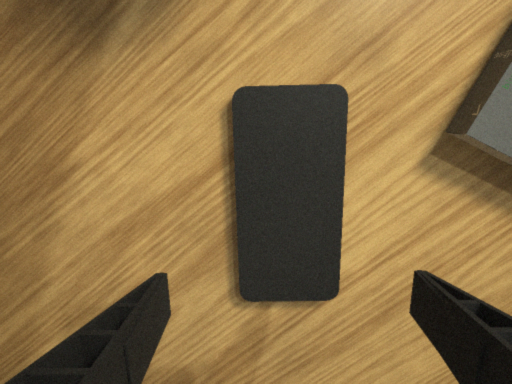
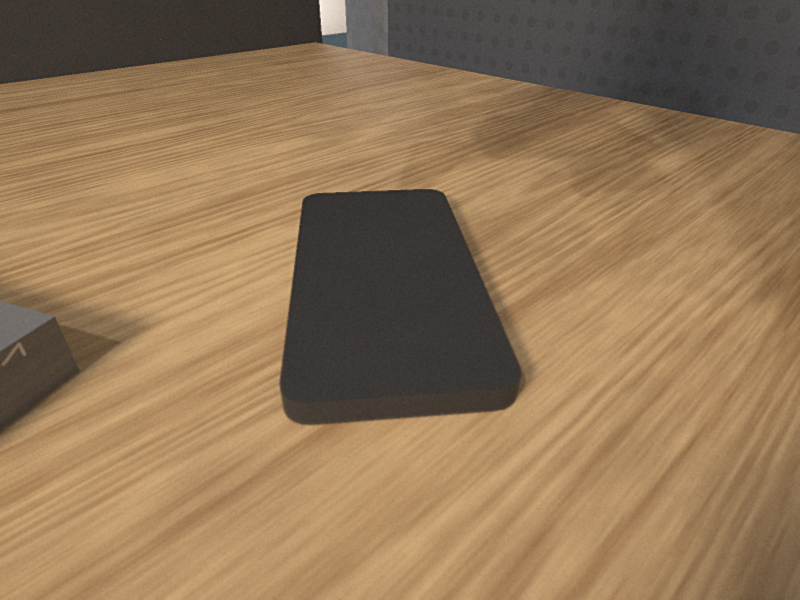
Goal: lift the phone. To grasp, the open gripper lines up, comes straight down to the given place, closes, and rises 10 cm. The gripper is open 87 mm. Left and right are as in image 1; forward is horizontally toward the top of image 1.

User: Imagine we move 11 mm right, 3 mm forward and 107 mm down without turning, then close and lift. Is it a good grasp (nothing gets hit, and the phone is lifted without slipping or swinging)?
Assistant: Yes.

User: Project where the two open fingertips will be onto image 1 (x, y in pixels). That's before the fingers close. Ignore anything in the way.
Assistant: [227, 203] and [355, 201]

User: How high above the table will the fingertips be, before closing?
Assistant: 4 mm
